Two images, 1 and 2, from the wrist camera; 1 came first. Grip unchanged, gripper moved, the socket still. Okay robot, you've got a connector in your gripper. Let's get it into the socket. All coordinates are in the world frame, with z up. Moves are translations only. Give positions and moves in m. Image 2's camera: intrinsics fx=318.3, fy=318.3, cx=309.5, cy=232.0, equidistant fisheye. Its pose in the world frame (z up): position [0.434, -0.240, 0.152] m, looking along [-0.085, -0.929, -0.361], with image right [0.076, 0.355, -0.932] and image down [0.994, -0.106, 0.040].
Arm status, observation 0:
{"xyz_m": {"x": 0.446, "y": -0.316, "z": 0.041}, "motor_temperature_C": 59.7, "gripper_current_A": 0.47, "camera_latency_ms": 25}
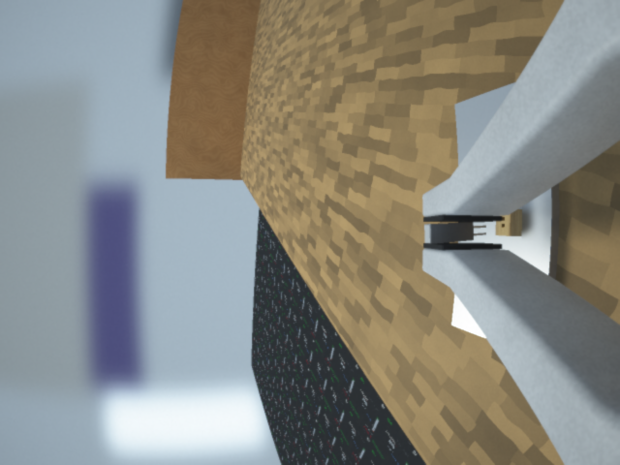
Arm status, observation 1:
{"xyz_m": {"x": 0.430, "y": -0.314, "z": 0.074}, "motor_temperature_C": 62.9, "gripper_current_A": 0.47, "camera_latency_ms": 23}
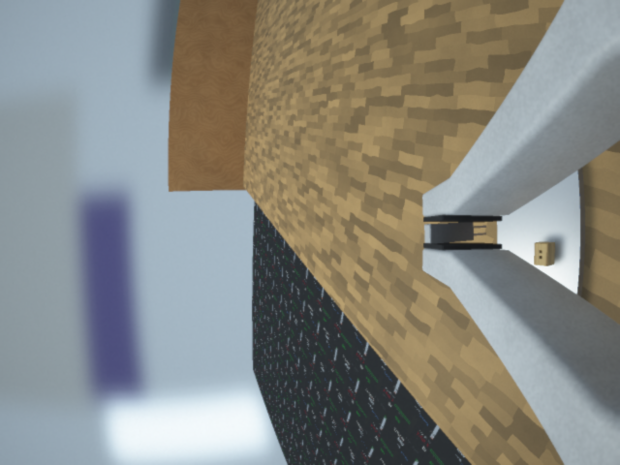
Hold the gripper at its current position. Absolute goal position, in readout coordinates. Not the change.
{"x": 0.430, "y": -0.314, "z": 0.074}
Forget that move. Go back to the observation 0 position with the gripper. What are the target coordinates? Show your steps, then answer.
Now at {"x": 0.430, "y": -0.314, "z": 0.074}
Move by {"x": 0.016, "y": -0.002, "z": -0.033}
x: 0.430 + 0.016 = 0.446
y: -0.314 - 0.002 = -0.316
z: 0.074 - 0.033 = 0.041
So: {"x": 0.446, "y": -0.316, "z": 0.041}
